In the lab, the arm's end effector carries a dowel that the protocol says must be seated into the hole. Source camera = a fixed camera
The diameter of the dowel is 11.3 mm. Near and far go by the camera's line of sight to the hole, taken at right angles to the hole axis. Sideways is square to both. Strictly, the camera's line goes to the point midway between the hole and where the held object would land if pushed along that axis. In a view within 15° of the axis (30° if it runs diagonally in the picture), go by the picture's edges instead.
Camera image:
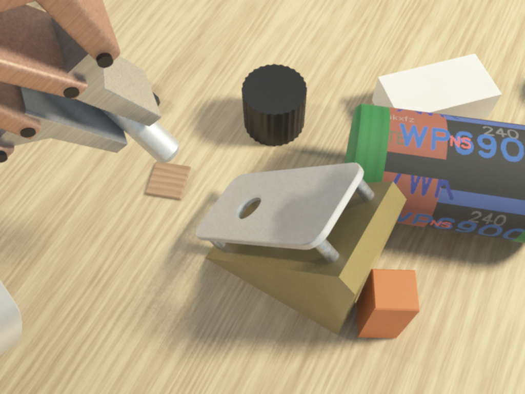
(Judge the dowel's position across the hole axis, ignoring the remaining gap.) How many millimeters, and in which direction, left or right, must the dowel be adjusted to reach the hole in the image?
7.7 mm, right
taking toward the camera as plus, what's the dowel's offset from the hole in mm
+13.7 mm
